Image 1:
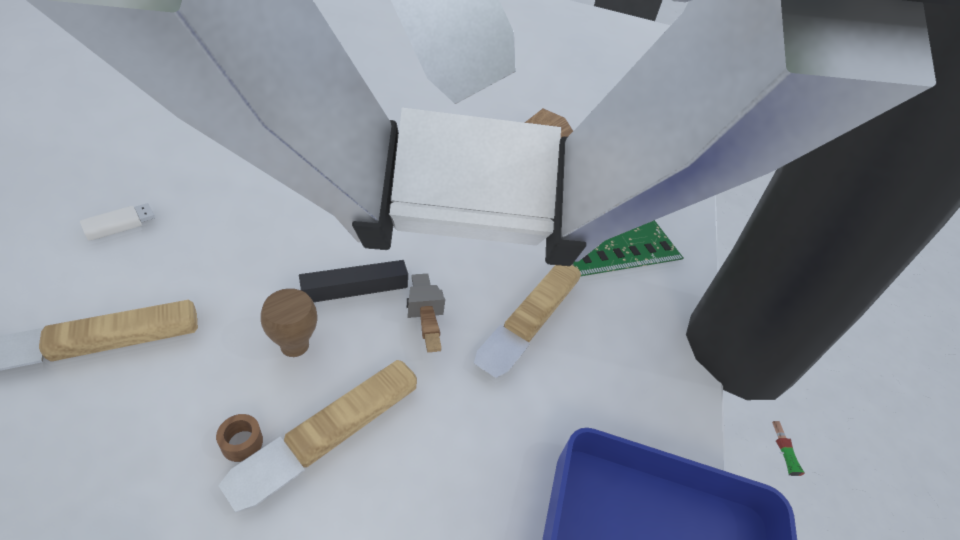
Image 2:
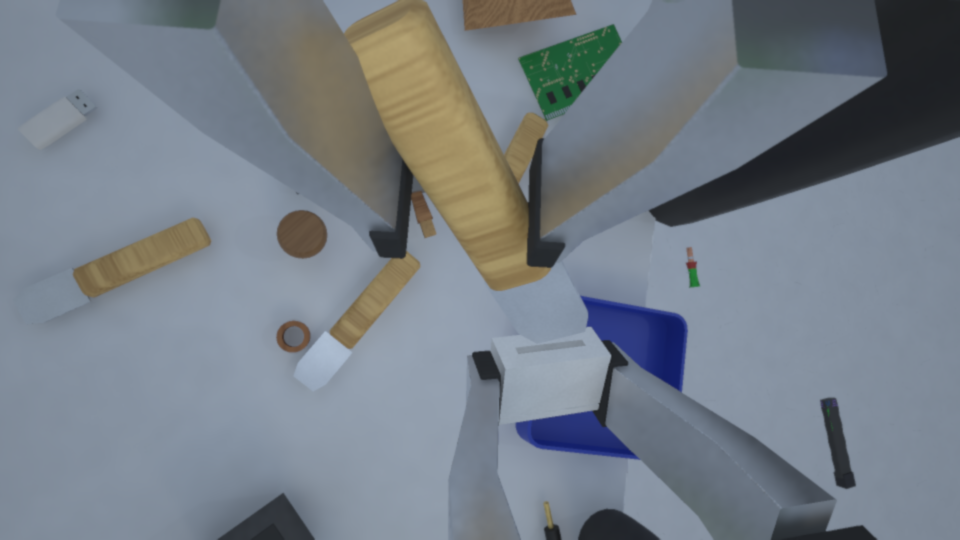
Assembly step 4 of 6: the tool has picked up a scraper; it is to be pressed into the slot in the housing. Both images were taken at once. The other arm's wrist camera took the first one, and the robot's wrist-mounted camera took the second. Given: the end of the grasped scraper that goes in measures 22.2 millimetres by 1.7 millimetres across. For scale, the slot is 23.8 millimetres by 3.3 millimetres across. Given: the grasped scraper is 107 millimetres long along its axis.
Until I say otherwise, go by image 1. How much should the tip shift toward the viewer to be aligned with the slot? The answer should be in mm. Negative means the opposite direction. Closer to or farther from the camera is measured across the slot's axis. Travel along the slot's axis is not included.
-5
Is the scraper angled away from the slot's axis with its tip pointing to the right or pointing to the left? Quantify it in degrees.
31 deg right
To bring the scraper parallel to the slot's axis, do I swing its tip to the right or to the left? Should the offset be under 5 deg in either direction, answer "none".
left
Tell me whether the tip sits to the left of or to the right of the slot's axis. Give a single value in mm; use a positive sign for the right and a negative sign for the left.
0
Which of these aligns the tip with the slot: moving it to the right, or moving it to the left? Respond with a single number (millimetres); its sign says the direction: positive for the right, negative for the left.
0
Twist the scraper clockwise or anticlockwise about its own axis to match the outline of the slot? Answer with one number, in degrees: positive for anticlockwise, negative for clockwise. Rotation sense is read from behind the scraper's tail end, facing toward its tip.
+18
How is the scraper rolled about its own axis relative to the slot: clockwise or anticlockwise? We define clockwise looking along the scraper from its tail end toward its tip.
clockwise
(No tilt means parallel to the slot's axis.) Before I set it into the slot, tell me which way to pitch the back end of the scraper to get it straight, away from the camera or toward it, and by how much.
Away from the camera by 10°
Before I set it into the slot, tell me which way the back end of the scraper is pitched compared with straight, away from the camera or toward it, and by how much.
Toward the camera by 10°
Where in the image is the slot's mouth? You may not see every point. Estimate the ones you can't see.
(479, 130)
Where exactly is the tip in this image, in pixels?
(484, 87)
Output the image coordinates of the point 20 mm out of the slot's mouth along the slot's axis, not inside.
(486, 51)
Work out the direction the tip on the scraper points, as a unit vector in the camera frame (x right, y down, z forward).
[0.43, 0.90, 0.06]
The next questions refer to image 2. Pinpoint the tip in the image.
(560, 336)
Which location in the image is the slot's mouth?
(550, 346)
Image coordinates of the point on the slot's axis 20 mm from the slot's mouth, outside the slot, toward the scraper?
(559, 296)
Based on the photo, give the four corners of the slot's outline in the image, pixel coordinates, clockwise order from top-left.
(515, 347), (582, 339), (586, 345), (518, 354)
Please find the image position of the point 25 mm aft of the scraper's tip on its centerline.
(532, 289)
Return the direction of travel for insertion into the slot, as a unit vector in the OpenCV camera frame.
[-0.07, 0.85, 0.51]
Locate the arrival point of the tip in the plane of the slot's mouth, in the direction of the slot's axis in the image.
(557, 357)
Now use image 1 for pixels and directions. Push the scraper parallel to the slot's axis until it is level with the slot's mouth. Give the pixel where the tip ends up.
(481, 121)
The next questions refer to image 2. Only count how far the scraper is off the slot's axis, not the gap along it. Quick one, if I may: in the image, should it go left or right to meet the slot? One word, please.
left
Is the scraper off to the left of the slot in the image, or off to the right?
It's off to the right.
